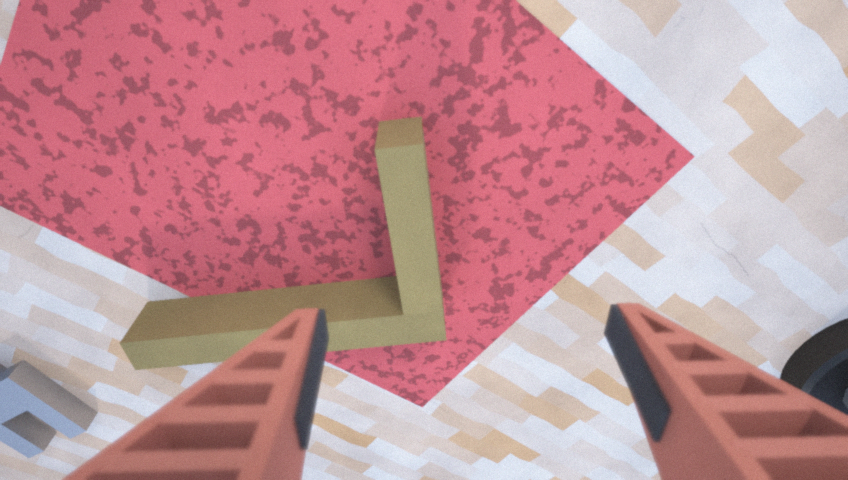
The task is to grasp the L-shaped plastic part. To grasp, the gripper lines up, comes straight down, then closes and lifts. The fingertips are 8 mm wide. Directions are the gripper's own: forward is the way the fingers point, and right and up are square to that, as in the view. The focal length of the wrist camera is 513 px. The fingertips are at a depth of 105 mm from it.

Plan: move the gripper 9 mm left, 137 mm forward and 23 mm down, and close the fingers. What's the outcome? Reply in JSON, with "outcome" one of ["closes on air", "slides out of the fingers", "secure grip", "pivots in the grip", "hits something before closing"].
{"outcome": "secure grip"}
